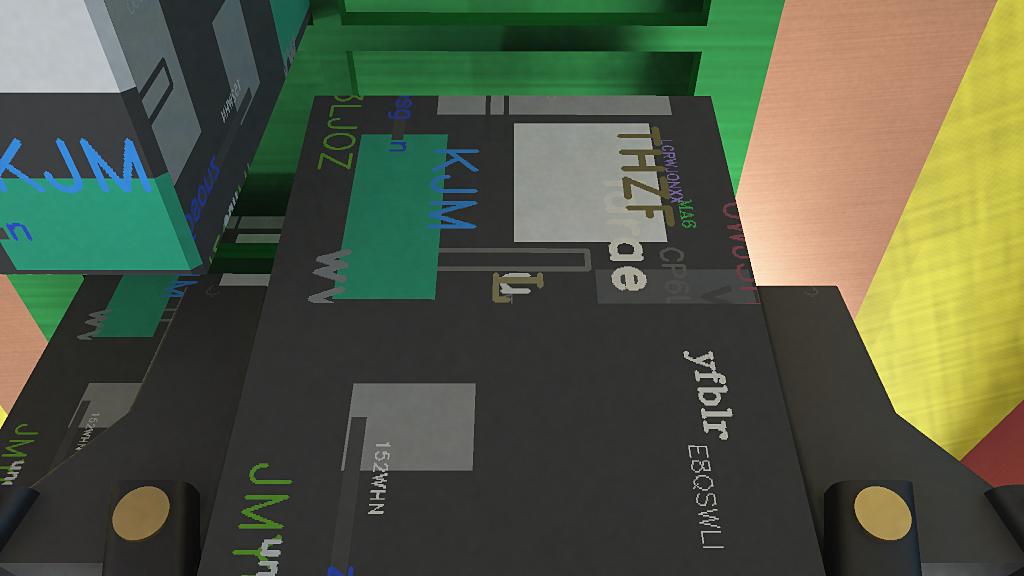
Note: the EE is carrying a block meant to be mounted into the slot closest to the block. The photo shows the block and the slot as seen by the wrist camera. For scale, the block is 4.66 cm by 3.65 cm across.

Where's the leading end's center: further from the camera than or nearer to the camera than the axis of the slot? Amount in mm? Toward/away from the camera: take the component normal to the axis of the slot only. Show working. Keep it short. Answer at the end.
Leading end at [512, 199], slot at [522, 166]
Gap along the axis ≈ 12.4 mm
Pushed straight in, it lands at [512, 147]
Its miss has a component of 19.0 px nearer to the camera
Scale that way ≈ 5.55 px/mm
Offset = 19.0 / 5.55 = 3.4 mm
Answer: Nearer, 3.4 mm
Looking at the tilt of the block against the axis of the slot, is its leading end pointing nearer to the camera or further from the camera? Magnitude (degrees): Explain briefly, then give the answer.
If it were straight, the block would be seen about 38° from end-on
It's seen about 46° from end-on
Its rear end leans 46 - 38 = 8° further from the camera, so its leading end points nearer to the camera
Answer: Nearer, 8 deg
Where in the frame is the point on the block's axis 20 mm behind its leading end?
[512, 318]
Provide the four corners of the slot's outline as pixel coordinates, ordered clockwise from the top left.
[345, 51], [702, 51], [664, 258], [379, 258]
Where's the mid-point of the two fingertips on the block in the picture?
[512, 342]
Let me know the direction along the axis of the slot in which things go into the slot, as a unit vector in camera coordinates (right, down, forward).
[0.00, -0.70, 0.71]
